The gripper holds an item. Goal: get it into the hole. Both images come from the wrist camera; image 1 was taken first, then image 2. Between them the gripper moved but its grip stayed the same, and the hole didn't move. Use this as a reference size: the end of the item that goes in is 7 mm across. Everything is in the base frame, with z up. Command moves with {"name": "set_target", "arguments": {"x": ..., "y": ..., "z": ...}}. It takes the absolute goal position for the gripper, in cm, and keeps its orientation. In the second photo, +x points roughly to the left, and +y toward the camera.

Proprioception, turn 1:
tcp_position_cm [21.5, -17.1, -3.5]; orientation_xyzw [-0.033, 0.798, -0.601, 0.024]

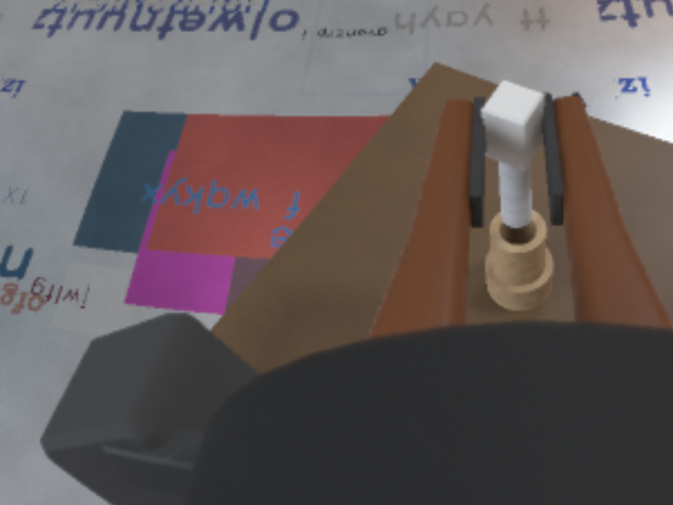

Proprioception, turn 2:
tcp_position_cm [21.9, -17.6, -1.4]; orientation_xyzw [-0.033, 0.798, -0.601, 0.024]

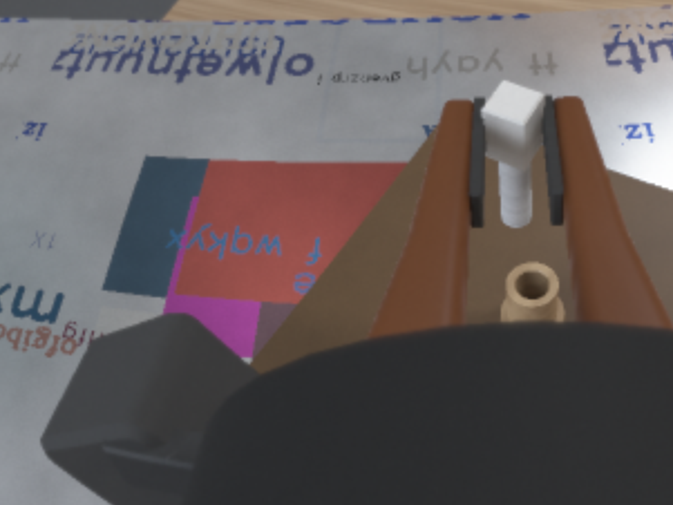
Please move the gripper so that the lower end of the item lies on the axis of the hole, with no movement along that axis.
{"name": "set_target", "arguments": {"x": 21.5, "y": -17.5, "z": -1.4}}
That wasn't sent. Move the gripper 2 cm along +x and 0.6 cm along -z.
{"name": "set_target", "arguments": {"x": 23.9, "y": -17.6, "z": -2.0}}
